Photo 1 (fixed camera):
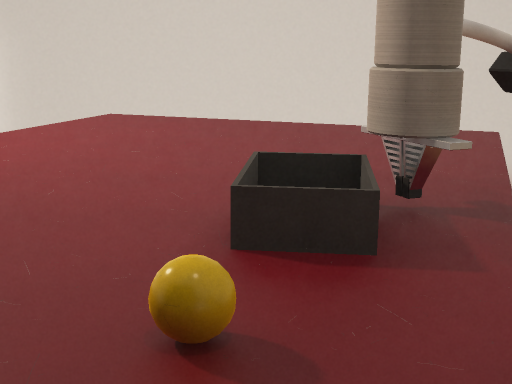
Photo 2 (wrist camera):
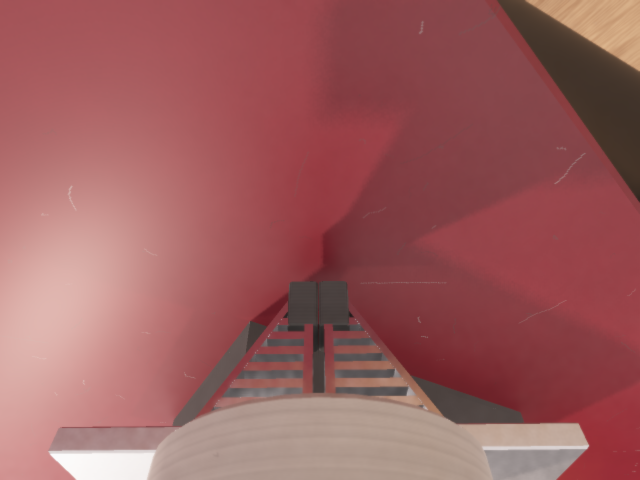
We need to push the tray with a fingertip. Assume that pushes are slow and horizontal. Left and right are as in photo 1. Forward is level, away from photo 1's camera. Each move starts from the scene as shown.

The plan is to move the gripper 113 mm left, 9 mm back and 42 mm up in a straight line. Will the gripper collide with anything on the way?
Yes

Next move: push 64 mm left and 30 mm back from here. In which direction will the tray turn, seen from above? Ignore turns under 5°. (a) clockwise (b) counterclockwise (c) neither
b

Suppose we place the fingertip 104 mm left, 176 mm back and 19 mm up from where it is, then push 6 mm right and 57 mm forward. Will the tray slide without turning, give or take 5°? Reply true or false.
true

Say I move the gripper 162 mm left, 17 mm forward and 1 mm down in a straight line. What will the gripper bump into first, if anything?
The tray

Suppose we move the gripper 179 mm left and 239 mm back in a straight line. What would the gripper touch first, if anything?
The tray
